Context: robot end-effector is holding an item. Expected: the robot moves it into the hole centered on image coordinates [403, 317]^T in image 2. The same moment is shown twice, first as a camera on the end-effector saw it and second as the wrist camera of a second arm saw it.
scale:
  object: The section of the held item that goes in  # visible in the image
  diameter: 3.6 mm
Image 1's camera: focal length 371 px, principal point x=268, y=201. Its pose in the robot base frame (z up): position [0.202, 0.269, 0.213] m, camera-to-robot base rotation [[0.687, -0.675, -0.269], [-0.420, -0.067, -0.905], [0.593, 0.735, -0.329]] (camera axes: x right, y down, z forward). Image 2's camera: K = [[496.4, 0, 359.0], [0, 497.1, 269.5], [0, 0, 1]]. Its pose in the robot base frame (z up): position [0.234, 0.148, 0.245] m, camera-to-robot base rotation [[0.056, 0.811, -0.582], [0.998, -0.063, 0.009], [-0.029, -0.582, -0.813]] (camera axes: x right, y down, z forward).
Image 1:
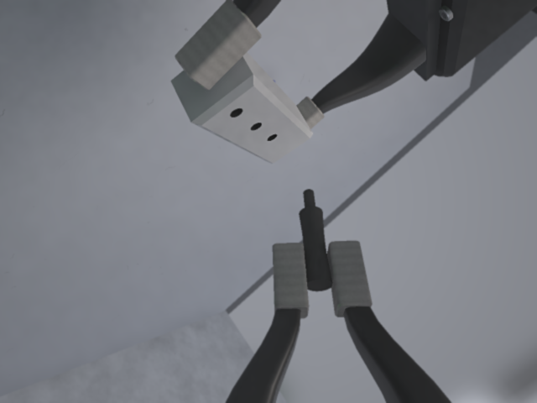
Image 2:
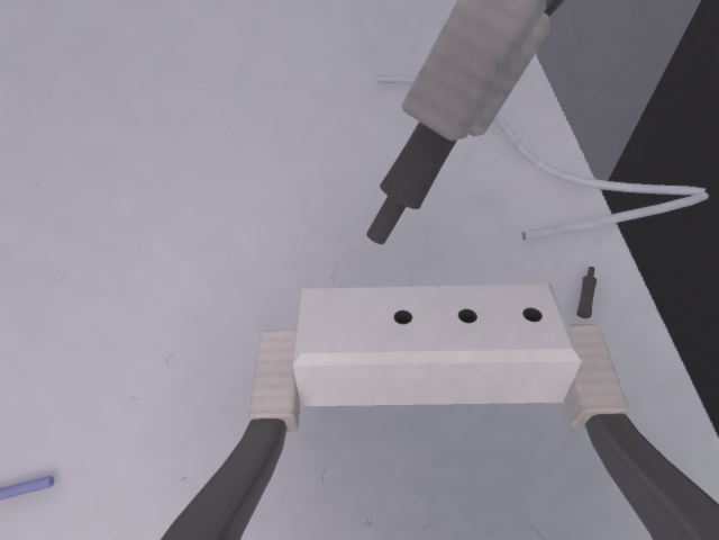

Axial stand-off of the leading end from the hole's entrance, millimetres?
21.3 mm
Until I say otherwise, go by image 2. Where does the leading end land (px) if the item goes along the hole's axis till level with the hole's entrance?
x=376, y=319
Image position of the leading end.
x=375, y=238
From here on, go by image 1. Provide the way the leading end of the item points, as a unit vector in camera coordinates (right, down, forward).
[-0.02, -0.78, 0.62]
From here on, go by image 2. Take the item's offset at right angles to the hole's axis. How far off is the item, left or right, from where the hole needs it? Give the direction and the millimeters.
5.4 mm left
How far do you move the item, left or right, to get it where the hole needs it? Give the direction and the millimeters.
5.4 mm right
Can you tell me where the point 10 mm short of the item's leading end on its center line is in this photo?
x=404, y=189
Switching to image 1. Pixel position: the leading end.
x=308, y=192
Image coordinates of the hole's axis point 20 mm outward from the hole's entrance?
x=300, y=187
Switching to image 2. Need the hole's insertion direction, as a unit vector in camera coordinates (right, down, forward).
[0.03, 0.73, 0.69]
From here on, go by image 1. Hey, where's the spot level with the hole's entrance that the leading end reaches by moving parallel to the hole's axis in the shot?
x=279, y=140
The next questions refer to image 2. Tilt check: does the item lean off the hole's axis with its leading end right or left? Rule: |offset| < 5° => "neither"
left
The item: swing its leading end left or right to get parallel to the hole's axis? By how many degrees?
28° right
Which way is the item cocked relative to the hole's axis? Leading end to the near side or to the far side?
near side
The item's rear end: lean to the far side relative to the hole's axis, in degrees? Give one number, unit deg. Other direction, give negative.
16
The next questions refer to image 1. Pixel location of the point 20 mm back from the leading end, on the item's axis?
x=314, y=243
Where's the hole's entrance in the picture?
x=272, y=137
